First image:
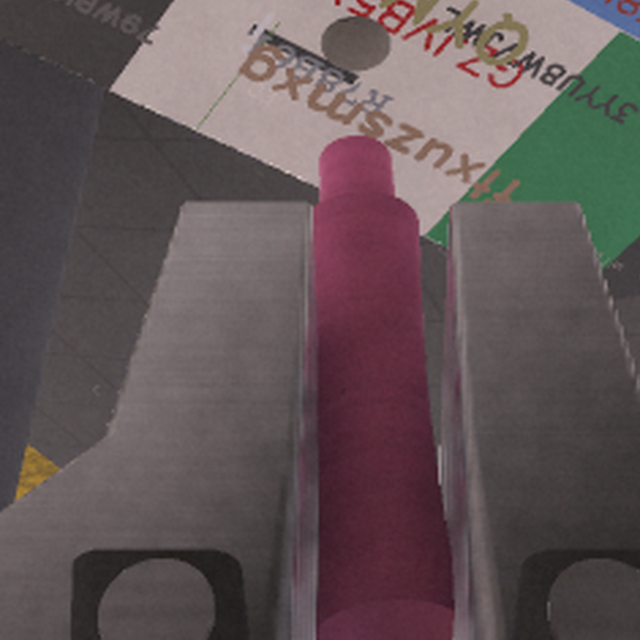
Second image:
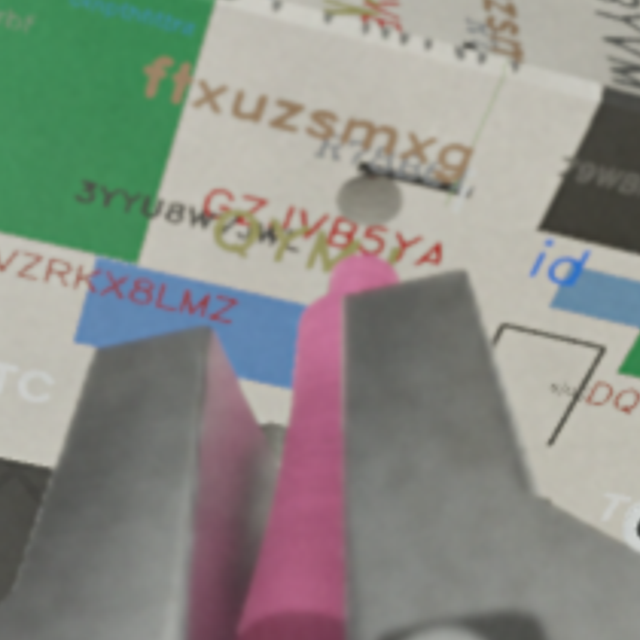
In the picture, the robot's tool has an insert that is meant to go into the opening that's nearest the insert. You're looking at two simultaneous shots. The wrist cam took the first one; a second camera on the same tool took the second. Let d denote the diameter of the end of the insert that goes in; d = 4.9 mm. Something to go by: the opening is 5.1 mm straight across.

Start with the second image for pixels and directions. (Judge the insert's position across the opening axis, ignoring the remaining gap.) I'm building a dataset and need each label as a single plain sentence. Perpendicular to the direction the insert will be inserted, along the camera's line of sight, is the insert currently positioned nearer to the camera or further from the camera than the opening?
It is positioned nearer to the camera.
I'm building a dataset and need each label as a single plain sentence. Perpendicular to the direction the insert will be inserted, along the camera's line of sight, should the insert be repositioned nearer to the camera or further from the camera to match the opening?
It should be repositioned further from the camera.
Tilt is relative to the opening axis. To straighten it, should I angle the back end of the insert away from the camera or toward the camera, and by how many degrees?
Away from the camera, 6 degrees
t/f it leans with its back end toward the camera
true
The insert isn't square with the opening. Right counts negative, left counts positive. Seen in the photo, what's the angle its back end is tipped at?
5°
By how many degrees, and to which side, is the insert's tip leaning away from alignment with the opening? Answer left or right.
5 degrees, right
